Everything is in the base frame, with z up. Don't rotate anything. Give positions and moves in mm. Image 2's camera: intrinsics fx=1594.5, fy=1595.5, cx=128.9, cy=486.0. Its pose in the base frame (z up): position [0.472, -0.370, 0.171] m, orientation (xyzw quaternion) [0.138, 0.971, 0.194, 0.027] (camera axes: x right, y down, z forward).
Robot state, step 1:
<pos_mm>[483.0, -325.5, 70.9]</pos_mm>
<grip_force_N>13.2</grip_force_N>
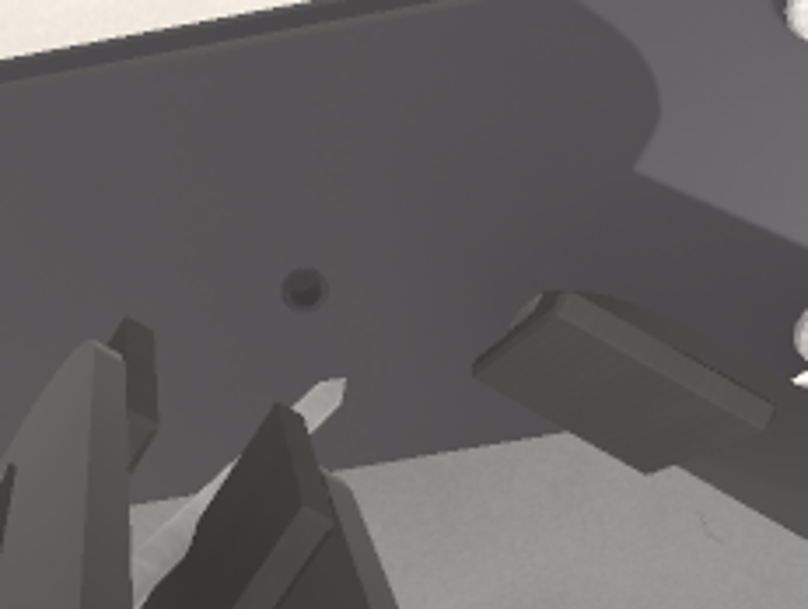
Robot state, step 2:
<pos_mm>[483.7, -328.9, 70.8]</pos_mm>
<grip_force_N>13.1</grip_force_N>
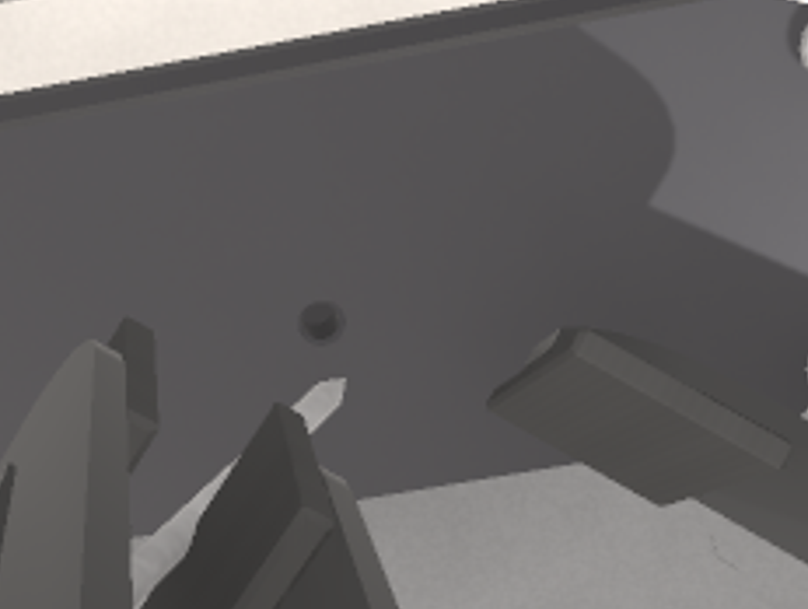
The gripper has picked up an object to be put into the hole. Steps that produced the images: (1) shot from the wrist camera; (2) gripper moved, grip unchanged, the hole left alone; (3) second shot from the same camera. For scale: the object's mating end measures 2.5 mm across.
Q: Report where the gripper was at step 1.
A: [483.0, -325.5, 70.9]
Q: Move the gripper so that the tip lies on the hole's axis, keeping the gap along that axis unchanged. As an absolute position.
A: [483.9, -330.6, 70.8]
